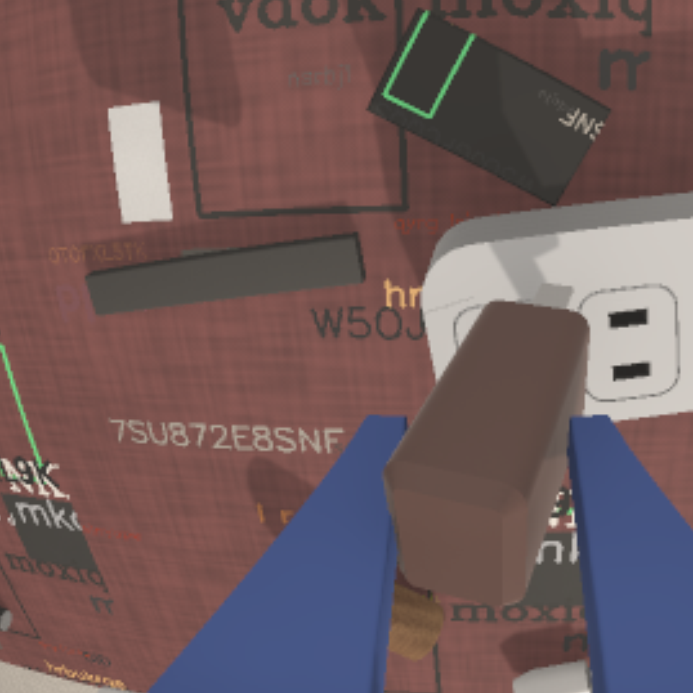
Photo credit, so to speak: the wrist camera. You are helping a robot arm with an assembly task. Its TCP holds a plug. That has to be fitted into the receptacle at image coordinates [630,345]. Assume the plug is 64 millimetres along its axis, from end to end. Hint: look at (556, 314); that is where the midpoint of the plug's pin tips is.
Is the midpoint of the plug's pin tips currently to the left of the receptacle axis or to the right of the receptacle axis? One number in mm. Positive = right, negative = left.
-13.1

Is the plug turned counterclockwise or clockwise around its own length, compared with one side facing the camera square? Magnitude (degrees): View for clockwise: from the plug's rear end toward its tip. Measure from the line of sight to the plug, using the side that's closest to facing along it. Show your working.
Across its tip, its midline runs from (541, 312) to (571, 316)
Square to the camera, that would run from (542, 308) to (570, 320)
So it's rolled about 18° counterclockwise
Answer: 18° counterclockwise

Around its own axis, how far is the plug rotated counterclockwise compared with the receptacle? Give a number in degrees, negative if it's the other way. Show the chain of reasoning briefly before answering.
Across its tip, its midline runs from (541, 312) to (571, 316)
Matched to the receptacle, that would run from (542, 314) to (571, 314)
So it's rolled about 9° clockwise
Answer: -9

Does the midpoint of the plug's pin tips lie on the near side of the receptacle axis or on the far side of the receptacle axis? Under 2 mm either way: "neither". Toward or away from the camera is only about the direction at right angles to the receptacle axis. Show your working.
Tip at (556, 314), receptacle at (630, 345)
Gap along the axis ≈ 3.0 mm
Pushed straight in, it lands at (555, 308)
Its miss has a component of 55.9 px to the near side
Scale that way ≈ 4.27 px/mm
Offset = 55.9 / 4.27 = 13.1 mm
Answer: Near side

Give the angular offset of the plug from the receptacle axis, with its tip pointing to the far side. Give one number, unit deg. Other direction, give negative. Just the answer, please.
-3

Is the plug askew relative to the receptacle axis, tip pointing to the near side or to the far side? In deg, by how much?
3° to the near side

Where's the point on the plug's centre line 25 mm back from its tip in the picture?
(526, 384)

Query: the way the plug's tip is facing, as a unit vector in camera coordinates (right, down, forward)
[0.30, -0.52, 0.80]
